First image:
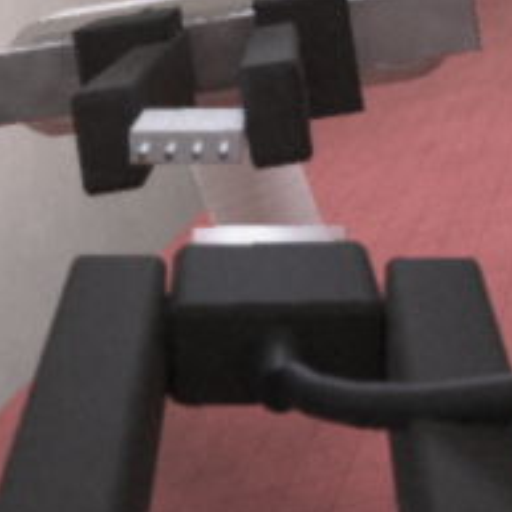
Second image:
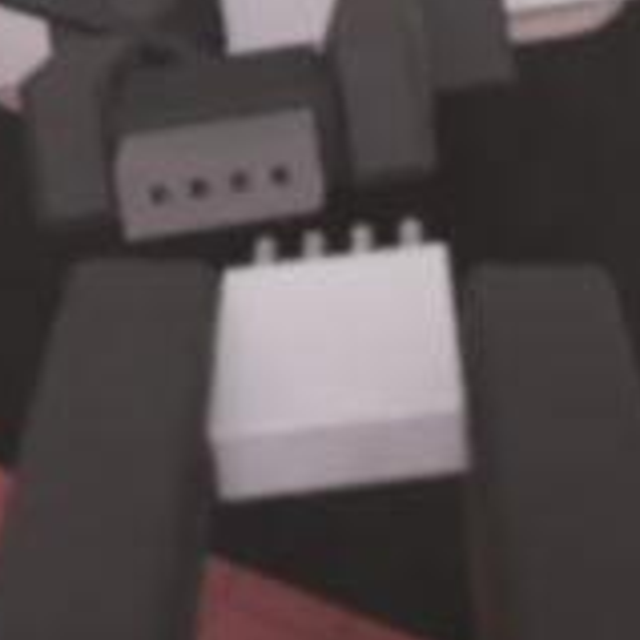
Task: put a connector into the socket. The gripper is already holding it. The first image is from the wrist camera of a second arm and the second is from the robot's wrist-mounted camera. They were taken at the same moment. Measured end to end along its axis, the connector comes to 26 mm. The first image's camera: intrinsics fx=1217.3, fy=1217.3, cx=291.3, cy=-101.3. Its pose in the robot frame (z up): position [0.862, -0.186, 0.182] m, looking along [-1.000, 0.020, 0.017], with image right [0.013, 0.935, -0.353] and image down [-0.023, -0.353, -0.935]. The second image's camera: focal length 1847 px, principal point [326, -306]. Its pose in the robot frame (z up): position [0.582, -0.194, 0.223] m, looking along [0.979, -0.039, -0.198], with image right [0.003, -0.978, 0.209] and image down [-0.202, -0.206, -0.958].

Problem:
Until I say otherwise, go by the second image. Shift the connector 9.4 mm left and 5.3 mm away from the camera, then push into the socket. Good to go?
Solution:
Not yet. Swing the connector's rear end 7° towards the camera, pivoting on its tip. Then make that move, and push it straight in.
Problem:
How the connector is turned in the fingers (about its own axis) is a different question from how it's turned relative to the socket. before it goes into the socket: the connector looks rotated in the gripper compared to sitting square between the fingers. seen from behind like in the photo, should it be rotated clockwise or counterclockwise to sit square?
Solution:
clockwise
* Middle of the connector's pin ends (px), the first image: [182, 156]
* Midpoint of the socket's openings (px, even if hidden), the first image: [268, 256]
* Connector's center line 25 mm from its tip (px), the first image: [195, 124]
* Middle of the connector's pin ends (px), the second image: [338, 238]
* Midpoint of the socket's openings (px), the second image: [219, 187]
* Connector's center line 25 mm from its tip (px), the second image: [339, 446]
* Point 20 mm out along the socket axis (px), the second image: [209, 281]
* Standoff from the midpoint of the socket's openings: 25.0 mm
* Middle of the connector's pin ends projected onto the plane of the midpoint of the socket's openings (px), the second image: [330, 127]
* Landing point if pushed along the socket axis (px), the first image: [174, 225]
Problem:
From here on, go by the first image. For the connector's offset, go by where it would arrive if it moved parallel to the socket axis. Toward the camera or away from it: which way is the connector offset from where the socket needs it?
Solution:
Toward
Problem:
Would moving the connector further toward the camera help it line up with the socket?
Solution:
No
